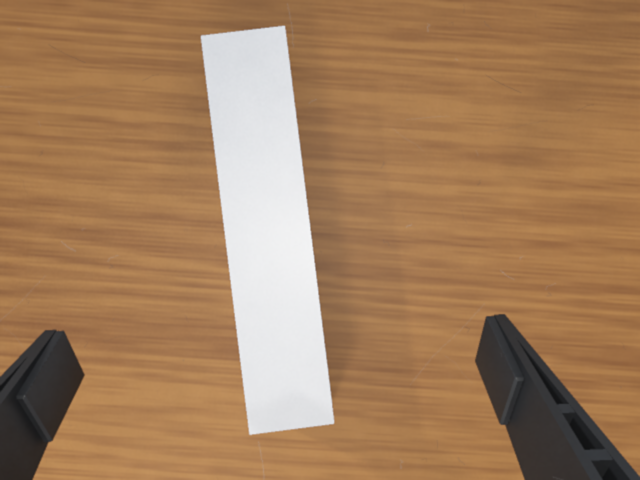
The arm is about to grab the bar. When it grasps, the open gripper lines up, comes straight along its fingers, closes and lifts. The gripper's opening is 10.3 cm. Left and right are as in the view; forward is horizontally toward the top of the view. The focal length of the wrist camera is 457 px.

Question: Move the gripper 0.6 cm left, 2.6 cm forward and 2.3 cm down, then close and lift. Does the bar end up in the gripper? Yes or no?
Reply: No

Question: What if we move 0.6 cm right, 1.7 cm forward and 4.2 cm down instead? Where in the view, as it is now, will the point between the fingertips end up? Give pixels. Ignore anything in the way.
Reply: (306, 269)

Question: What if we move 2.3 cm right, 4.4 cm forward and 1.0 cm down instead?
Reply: (362, 177)

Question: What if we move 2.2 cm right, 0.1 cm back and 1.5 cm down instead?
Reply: (359, 335)

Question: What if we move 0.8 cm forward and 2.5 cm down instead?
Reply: (285, 301)

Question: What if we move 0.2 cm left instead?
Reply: (270, 345)

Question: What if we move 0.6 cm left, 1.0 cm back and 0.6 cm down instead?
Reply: (258, 378)
